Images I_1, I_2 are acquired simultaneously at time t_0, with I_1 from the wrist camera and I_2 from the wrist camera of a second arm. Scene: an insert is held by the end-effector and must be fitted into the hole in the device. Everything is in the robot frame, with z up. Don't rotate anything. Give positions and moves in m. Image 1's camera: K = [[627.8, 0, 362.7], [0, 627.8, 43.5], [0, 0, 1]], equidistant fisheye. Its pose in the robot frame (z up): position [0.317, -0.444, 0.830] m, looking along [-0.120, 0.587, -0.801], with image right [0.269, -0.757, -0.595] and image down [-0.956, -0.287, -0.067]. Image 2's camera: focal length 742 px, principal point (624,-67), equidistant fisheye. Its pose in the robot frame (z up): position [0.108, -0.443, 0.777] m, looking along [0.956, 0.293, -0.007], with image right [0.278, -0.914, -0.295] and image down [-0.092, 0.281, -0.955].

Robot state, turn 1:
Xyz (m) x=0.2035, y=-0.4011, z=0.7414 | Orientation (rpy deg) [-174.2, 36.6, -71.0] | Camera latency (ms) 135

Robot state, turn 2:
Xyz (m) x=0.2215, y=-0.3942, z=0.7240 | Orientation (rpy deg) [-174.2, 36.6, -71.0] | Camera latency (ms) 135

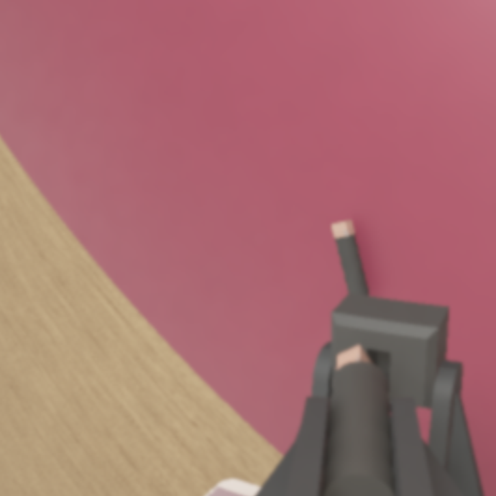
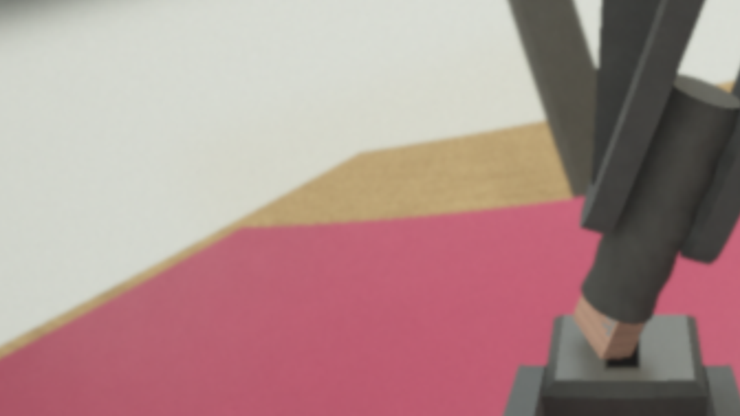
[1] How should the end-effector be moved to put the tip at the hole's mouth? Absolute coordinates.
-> x=0.2212, y=-0.3978, z=0.7207
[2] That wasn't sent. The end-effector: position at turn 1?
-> x=0.2035, y=-0.4011, z=0.7414
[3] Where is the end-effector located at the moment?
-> x=0.2215, y=-0.3942, z=0.7240
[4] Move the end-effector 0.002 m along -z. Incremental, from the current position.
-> x=0.0000, y=0.0000, z=-0.0020
